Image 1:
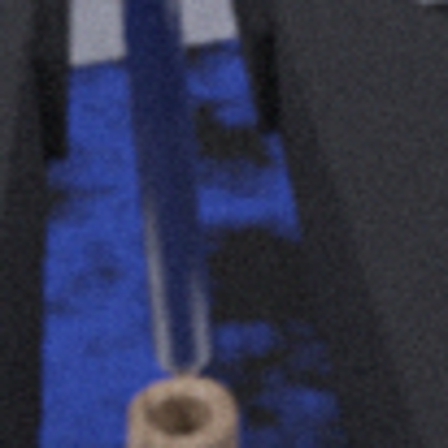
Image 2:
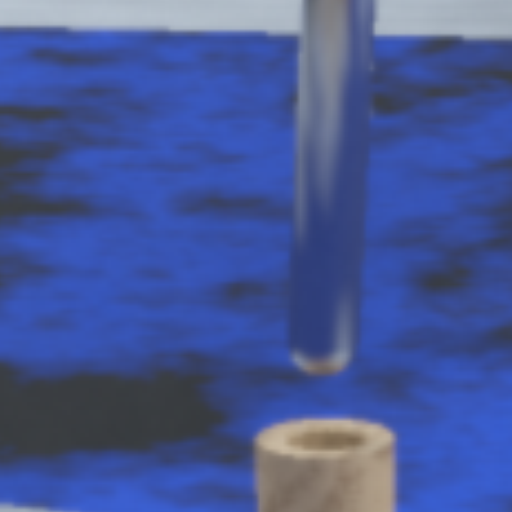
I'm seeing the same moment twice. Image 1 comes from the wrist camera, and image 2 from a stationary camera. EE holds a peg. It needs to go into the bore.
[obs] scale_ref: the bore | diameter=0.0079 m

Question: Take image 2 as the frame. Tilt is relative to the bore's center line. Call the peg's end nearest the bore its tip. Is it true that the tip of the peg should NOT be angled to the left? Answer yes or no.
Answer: yes

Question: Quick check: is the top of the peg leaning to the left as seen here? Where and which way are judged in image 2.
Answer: No.
